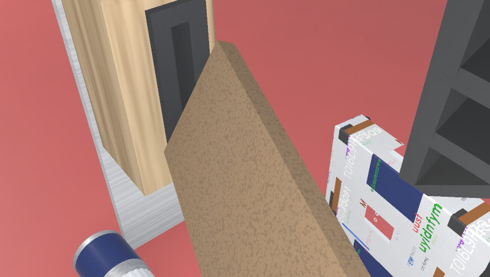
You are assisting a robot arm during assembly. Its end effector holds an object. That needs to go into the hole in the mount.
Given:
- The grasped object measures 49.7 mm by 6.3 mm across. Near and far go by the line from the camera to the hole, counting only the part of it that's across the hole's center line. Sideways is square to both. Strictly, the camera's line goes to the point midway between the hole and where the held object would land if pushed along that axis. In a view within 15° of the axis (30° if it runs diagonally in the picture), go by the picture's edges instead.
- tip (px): (196, 101)
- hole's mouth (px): (188, 89)
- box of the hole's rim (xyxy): [172, 21, 202, 146]
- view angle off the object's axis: 42.9°
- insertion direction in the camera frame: [-0.61, -0.48, 0.63]
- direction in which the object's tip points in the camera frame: [-0.32, -0.68, 0.66]
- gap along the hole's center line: 8 mm
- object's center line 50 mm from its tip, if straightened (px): (296, 180)
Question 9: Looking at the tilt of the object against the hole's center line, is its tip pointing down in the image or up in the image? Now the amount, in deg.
up, 19.2°
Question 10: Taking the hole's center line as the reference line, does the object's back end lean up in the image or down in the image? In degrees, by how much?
down, 19.2°
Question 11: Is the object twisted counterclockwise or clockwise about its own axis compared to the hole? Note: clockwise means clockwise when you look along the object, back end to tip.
clockwise
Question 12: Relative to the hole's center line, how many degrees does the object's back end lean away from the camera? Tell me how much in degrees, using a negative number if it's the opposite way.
-5.7
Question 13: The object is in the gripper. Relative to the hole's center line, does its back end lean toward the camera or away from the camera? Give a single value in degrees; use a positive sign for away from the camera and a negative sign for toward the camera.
-5.7
